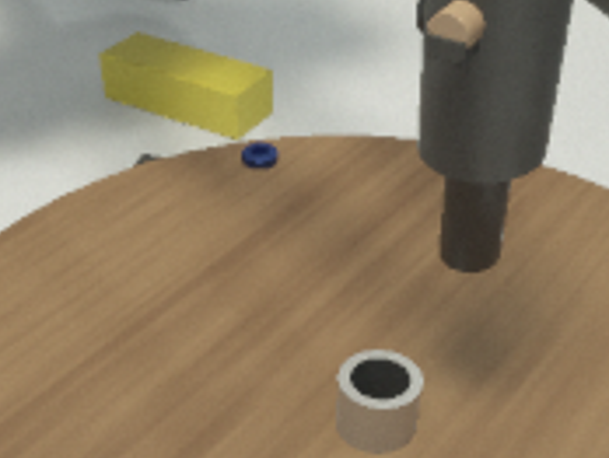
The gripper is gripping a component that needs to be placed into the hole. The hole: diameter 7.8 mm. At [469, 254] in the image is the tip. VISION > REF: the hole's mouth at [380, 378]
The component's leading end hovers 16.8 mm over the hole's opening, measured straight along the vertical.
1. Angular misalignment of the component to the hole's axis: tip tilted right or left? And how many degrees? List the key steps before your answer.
Tip at [469, 254]
20 mm back along its center line: [487, 95]
If it were straight, that would be at [498, 91]
The difference has a component of 10.9 px left
At about 10.11 px/mm, that's 10.9 / 10.11 = 1.1 mm
Its top leans asin(1.1 / 20) = 3° that way, so its tip points right
=> right, 3°
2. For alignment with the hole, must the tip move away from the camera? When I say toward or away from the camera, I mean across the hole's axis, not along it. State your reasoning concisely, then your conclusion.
Tip at [469, 254], hole at [380, 378]
Gap along the axis ≈ 16.8 mm
Pushed straight in, it lands at [450, 360]
Its miss has a component of 26.6 px away from the camera
Scale that way ≈ 5.23 px/mm
Offset = 26.6 / 5.23 = 5.1 mm
=> no
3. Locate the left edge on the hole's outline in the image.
[350, 374]
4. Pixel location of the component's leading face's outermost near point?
[467, 274]
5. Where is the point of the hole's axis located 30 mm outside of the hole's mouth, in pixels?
[402, 169]
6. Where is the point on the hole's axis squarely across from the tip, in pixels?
[391, 272]
